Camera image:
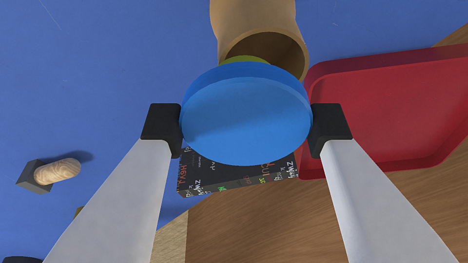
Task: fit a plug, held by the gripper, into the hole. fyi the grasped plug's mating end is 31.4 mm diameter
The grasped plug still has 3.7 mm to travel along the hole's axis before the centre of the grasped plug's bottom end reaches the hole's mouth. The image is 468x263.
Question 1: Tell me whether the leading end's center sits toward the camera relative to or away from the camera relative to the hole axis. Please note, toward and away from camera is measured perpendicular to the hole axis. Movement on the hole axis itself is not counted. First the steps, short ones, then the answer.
Leading end at (244, 85), hole at (263, 70)
Gap along the axis ≈ 3.7 mm
Pushed straight in, it lands at (243, 79)
Its miss has a component of 5.2 px away from the camera
Scale that way ≈ 2.03 px/mm
Offset = 5.2 / 2.03 = 2.6 mm
Final answer: Away
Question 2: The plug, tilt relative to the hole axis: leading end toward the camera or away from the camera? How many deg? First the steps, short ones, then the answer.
If it were straight, the plug would be seen about 40° from end-on
It's seen about 40° from end-on
Its back end leans 40 - 40 = 0°
Final answer: 0 degrees
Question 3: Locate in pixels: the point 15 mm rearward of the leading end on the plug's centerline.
(244, 112)
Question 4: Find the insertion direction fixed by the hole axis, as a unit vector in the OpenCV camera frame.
[-0.05, -0.77, 0.64]
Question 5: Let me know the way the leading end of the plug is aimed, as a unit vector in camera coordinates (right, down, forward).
[0.00, -0.77, 0.64]
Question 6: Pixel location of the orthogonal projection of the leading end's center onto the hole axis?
(264, 76)
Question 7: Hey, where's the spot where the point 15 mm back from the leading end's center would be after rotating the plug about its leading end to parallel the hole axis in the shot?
(247, 112)
